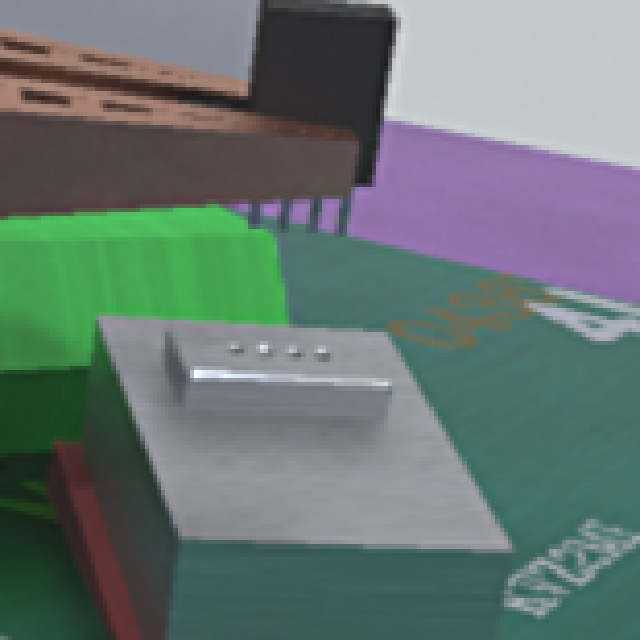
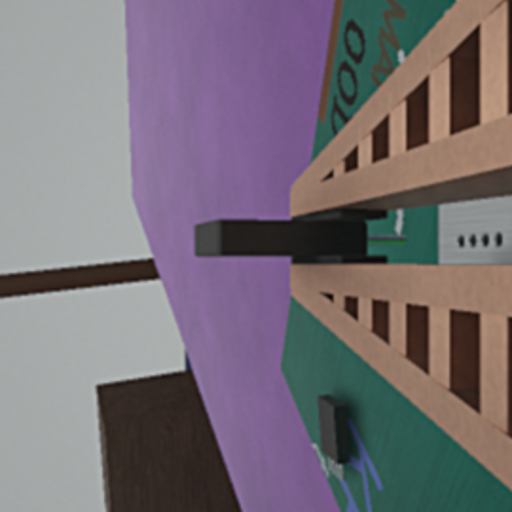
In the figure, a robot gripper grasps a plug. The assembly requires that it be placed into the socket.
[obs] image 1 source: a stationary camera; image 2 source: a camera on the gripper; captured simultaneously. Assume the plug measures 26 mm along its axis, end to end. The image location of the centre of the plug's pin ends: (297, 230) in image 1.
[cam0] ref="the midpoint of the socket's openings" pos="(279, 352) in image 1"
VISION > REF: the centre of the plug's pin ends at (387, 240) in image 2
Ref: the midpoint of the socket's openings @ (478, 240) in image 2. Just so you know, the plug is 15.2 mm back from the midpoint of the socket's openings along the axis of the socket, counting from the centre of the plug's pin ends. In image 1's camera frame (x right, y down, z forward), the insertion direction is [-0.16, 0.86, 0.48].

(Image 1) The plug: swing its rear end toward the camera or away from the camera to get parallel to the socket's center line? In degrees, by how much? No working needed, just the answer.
0.0 deg
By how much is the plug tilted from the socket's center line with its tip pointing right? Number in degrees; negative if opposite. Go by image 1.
0.2
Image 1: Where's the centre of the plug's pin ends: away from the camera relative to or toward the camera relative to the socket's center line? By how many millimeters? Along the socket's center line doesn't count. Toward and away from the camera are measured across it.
0 mm
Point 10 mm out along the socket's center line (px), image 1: (291, 272)
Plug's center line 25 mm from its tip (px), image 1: (328, 17)
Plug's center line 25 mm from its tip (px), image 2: (215, 239)
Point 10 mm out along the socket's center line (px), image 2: (419, 239)
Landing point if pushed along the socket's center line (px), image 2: (478, 242)
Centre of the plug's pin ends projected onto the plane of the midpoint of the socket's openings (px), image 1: (279, 351)
